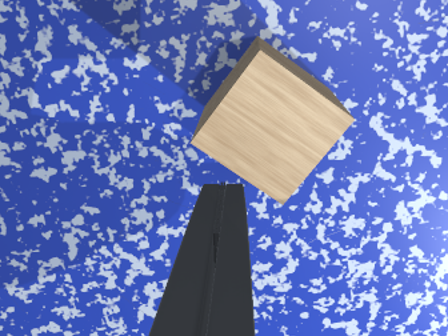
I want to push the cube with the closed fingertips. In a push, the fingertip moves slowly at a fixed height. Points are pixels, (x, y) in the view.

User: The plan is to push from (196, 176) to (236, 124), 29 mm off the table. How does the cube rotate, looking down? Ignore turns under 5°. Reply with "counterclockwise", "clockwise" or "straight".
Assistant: clockwise
